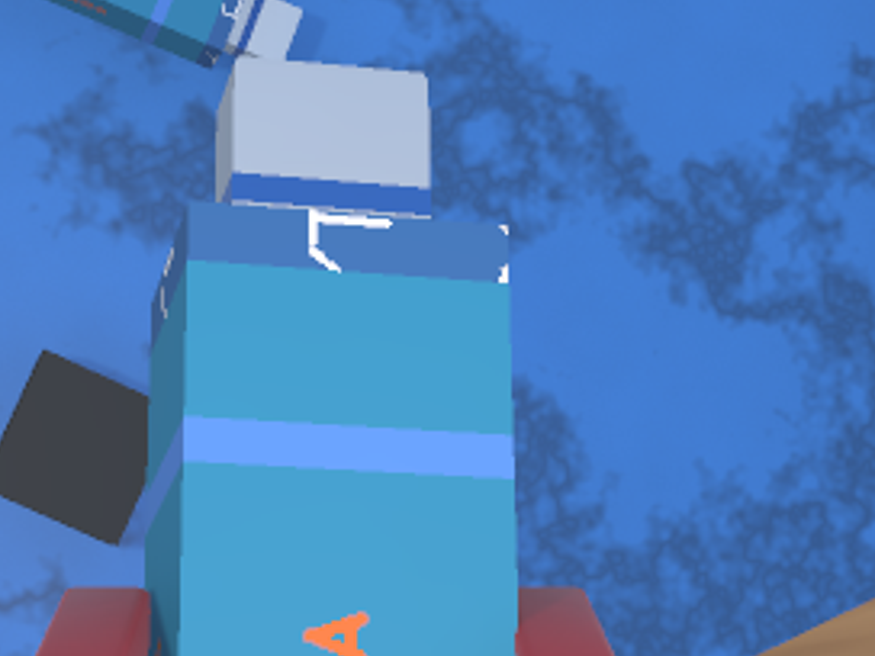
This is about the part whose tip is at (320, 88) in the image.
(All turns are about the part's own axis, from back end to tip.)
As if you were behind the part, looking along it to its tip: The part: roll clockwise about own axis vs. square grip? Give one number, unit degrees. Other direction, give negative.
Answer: +11
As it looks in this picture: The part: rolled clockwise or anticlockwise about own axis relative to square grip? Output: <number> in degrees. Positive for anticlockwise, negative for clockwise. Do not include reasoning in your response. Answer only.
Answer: -11
